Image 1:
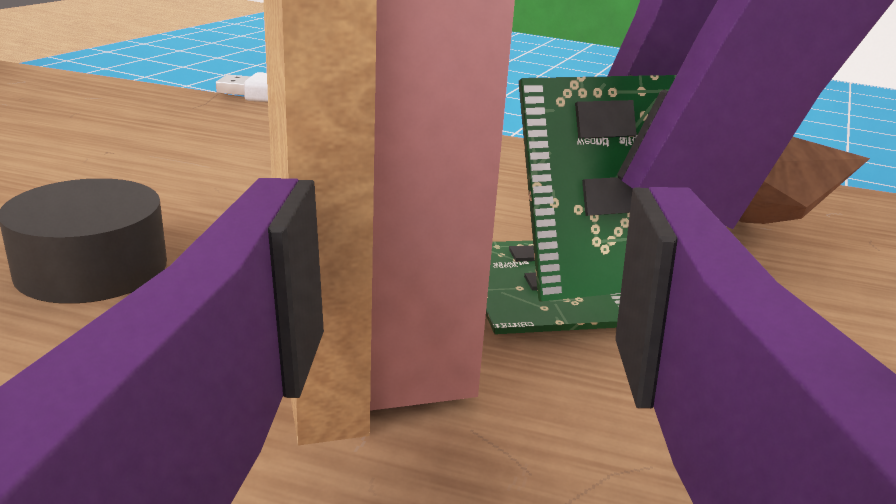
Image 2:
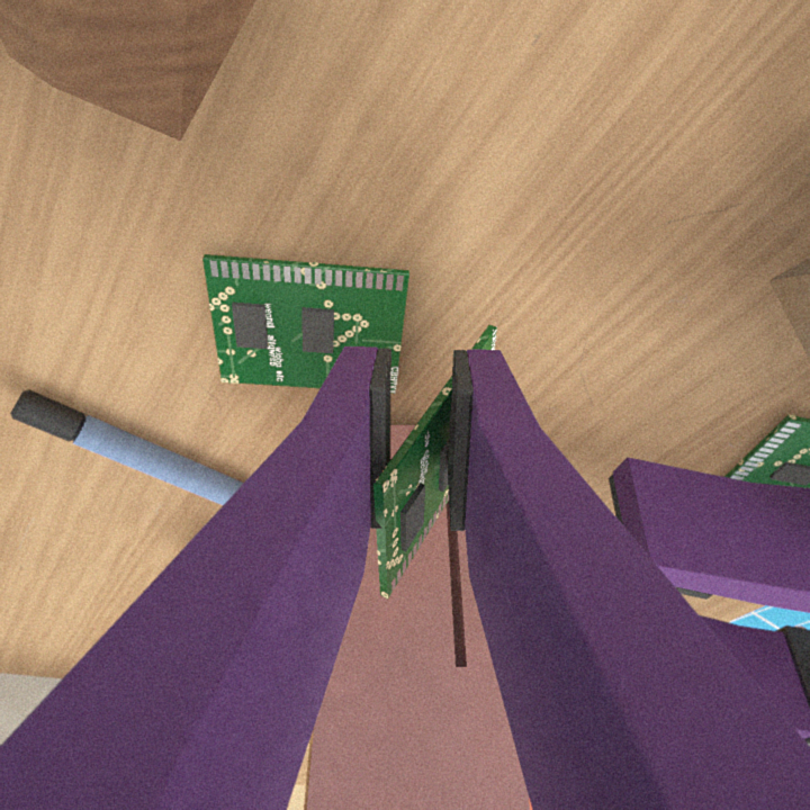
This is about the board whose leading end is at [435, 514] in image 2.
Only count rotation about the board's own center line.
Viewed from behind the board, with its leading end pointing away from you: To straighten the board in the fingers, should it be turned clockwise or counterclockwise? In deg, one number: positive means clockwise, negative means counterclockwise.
-27
